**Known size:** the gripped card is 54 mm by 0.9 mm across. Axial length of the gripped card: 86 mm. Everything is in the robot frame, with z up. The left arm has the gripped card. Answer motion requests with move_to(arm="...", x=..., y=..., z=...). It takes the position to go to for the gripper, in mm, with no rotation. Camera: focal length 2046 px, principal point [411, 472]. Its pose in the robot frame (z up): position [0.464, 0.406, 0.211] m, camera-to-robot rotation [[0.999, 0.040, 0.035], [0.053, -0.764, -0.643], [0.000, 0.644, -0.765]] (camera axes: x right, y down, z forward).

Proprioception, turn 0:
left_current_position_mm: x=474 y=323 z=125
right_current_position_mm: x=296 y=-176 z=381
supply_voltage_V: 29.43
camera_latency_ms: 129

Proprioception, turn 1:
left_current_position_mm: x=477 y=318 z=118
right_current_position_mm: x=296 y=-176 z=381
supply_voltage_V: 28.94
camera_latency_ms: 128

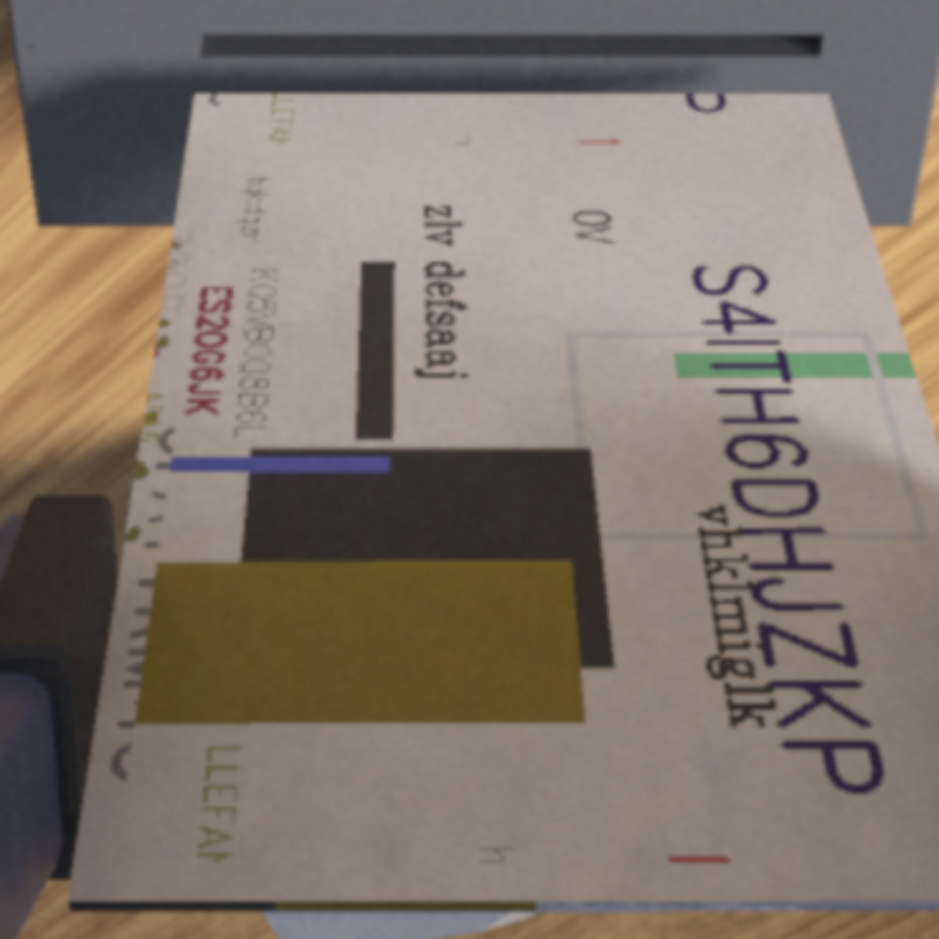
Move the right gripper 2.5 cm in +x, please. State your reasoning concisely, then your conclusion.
Now at x=296 y=-176 z=381
Move by x=25 y=0 z=0
x: 296 + 25 = 321
y: -176 + 0 = -176
z: 381 + 0 = 381
So: move_to(arm="right", x=321, y=-176, z=381)

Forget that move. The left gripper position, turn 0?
x=474 y=323 z=125
